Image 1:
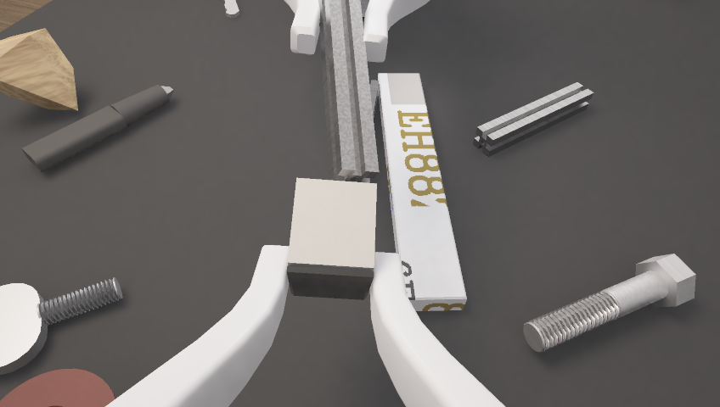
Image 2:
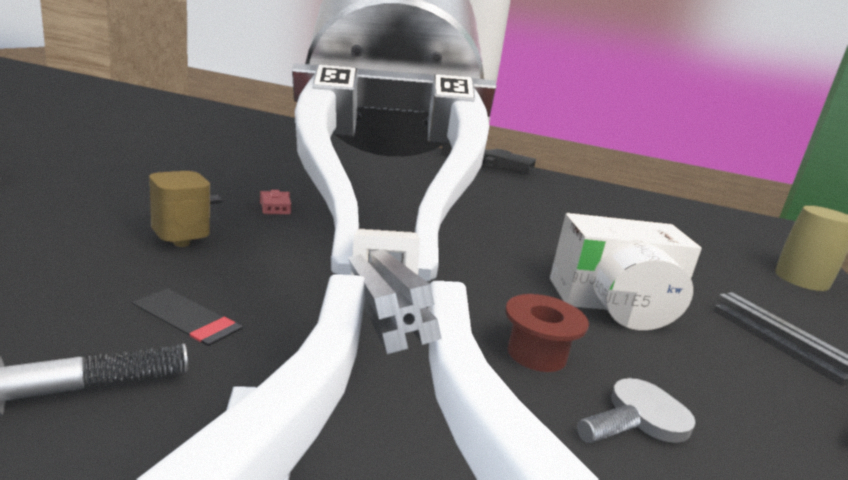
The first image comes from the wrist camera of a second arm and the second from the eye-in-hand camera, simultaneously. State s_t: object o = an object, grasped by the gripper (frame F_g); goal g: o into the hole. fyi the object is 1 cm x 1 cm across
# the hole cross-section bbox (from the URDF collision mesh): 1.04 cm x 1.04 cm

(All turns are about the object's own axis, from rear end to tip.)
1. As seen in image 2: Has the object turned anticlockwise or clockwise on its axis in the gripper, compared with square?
anticlockwise
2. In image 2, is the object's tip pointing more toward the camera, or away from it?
away
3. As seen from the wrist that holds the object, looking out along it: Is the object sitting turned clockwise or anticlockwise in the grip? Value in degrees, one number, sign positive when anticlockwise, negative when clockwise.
16
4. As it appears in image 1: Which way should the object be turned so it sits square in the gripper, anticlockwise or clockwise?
anticlockwise
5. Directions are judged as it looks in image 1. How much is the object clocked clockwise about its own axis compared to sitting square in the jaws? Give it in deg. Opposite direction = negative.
16
